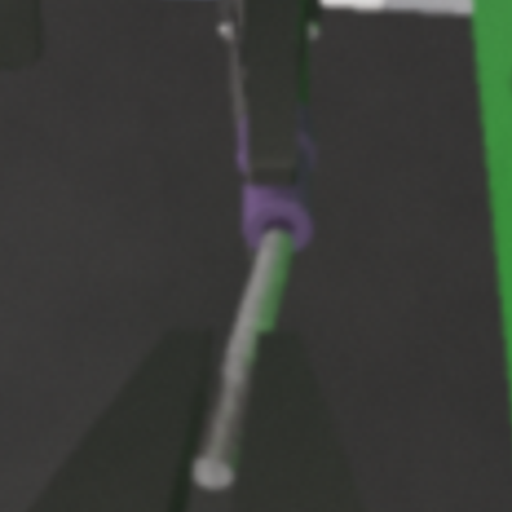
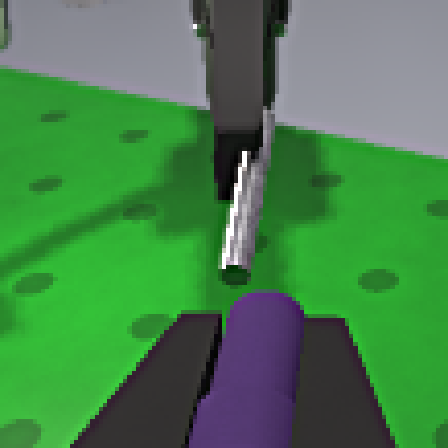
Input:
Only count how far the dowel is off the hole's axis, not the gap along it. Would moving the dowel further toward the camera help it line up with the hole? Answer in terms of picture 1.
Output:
No

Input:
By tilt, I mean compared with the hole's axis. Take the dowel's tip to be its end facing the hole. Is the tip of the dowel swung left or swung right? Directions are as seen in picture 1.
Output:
It's swung right.
